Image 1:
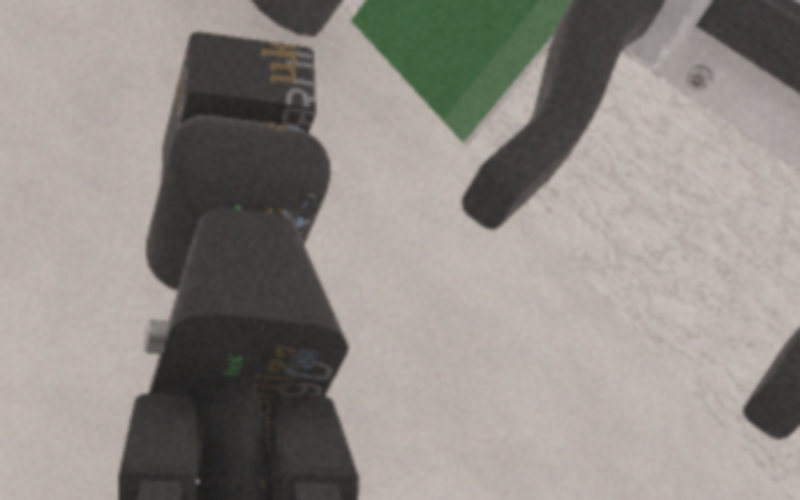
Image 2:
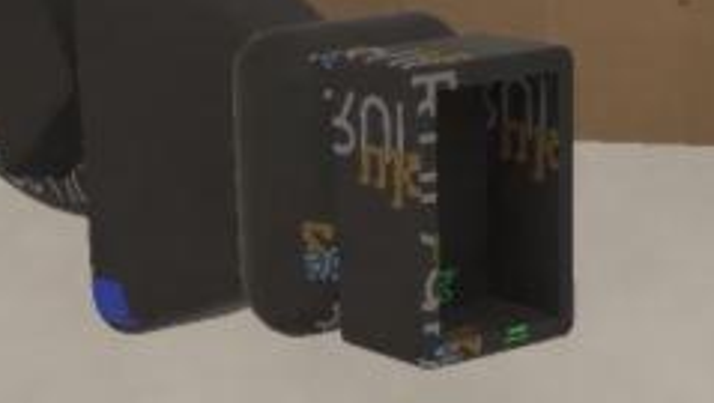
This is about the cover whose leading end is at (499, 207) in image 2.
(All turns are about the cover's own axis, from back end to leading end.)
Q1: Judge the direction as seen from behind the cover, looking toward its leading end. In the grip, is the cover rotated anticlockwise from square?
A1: no

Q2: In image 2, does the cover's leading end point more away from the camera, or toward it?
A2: toward

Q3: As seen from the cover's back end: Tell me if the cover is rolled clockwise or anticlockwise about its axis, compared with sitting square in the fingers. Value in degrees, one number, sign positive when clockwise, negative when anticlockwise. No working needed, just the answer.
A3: 10
